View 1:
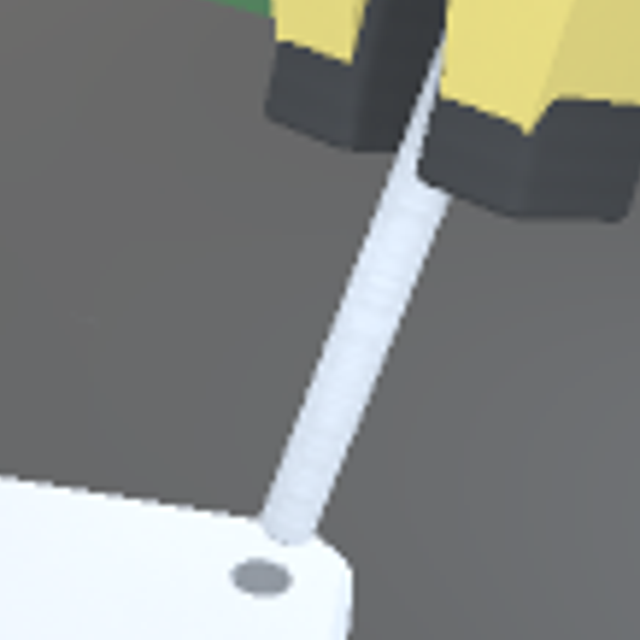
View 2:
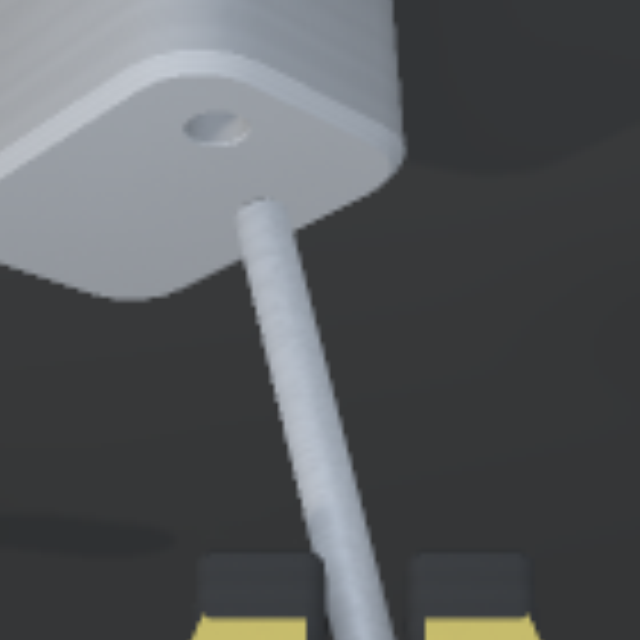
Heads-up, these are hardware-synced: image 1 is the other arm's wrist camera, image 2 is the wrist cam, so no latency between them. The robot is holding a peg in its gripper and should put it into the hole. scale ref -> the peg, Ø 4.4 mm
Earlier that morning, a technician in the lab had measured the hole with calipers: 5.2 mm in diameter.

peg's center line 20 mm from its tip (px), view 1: [363, 330]
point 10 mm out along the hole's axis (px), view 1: [275, 478]
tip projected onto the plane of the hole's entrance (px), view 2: [255, 134]
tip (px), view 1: [283, 533]
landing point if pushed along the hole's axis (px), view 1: [273, 599]
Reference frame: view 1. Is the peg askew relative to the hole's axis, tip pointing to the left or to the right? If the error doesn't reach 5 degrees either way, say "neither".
left
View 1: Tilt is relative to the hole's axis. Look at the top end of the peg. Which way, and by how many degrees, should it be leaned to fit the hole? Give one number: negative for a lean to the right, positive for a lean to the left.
+11°
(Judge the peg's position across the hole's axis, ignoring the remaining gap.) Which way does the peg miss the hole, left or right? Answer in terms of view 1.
right
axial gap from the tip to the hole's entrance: 6.7 mm
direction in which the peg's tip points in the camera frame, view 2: [-0.23, -0.92, 0.31]
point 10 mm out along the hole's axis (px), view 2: [223, 241]
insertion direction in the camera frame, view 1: [-0.11, 0.83, 0.54]
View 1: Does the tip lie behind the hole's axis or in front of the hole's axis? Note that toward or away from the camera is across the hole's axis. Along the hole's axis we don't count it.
in front
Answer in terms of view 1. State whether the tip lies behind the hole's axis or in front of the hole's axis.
in front
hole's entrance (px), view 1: [261, 577]
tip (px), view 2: [259, 209]
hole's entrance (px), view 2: [217, 129]
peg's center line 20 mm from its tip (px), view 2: [311, 424]
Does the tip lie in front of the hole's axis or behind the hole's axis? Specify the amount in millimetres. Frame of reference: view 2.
behind, 1.1 mm
